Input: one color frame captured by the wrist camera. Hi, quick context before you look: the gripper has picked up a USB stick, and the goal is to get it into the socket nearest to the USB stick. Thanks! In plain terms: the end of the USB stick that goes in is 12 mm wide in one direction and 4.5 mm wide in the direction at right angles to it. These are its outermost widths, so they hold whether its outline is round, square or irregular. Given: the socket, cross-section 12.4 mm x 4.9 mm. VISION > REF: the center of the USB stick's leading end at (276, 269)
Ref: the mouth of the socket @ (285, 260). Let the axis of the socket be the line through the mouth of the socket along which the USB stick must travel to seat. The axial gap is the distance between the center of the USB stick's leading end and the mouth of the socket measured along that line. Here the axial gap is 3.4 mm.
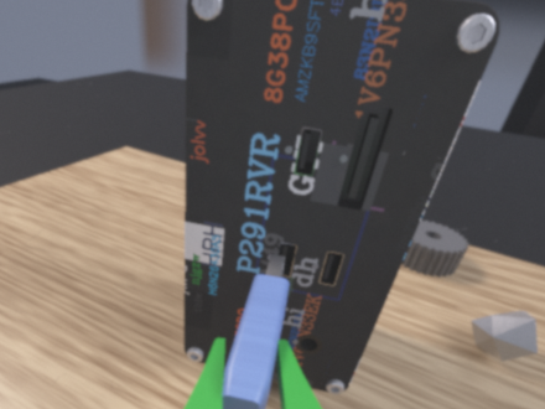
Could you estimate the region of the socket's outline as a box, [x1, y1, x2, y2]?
[275, 242, 296, 276]
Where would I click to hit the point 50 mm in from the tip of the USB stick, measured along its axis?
(242, 403)
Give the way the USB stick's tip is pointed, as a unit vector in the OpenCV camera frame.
[0.23, -0.61, 0.76]
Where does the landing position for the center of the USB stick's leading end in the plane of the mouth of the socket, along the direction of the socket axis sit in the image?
(277, 264)
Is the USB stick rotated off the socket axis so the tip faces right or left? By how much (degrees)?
right, 0.9 degrees
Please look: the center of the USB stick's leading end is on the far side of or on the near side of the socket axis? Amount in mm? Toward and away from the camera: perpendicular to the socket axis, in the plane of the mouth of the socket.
far side, 2.2 mm
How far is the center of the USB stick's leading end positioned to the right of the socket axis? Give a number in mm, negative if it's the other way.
-2.3
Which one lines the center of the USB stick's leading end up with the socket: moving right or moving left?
right
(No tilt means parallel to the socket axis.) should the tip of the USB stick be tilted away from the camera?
yes
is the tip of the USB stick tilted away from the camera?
no
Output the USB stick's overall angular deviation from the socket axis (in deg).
4.3 degrees
